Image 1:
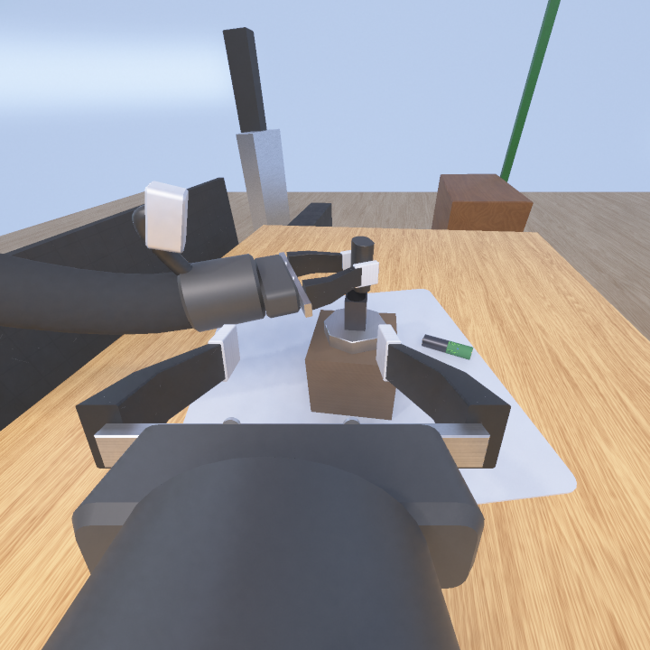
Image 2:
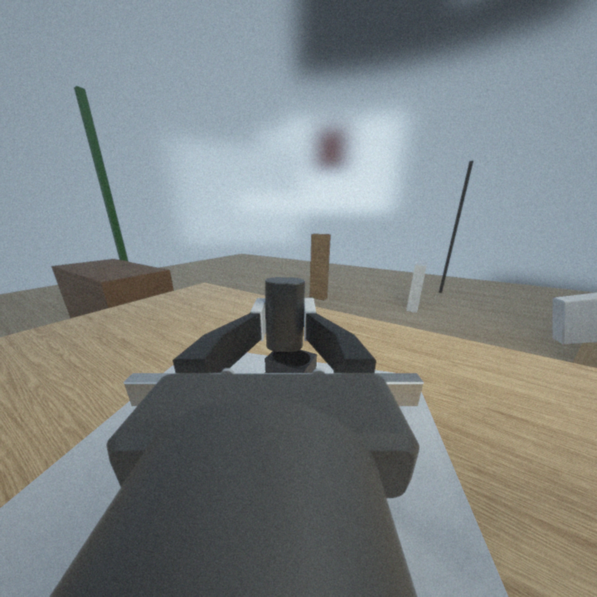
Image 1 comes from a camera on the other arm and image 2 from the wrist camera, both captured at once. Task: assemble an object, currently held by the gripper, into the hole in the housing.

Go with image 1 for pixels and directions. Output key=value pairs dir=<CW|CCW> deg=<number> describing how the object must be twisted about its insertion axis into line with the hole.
dir=CW deg=26.5
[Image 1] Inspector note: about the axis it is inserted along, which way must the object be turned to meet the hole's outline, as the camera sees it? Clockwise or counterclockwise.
clockwise
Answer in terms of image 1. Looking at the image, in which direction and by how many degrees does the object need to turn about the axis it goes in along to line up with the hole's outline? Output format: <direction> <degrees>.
clockwise 26.5
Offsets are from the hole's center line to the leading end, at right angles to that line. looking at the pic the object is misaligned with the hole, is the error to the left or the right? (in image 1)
to the right
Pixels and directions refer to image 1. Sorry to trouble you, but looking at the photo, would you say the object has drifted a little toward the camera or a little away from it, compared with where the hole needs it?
away
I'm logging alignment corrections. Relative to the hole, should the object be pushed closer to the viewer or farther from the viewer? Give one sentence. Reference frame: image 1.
It should be pushed closer to the viewer.
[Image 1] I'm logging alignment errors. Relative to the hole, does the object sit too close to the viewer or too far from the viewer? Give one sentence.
It sits too far from the viewer.
